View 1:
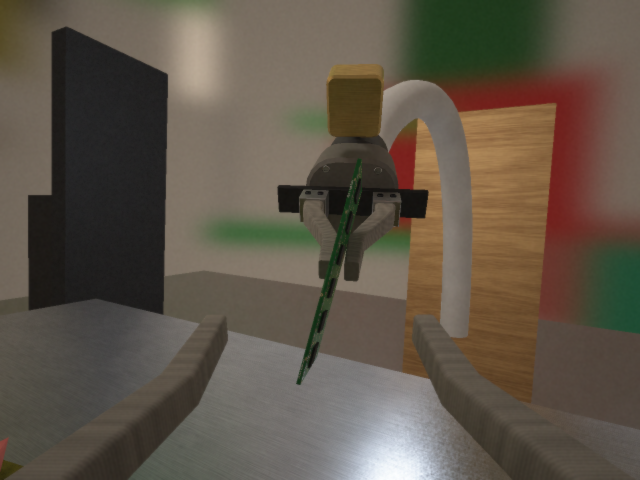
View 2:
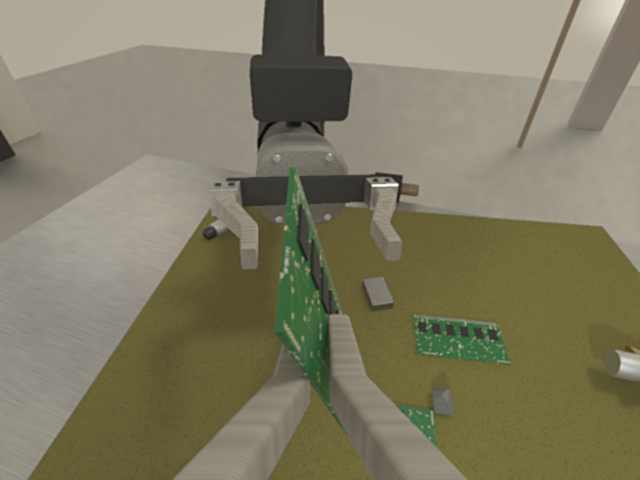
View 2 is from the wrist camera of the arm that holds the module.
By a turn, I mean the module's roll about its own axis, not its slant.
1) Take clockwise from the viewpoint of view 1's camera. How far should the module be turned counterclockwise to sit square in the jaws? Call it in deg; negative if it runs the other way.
11.7
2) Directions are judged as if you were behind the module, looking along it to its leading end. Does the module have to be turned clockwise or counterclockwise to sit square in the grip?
clockwise
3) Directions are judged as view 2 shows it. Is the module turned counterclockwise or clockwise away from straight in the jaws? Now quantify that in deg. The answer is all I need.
counterclockwise, 11.7°
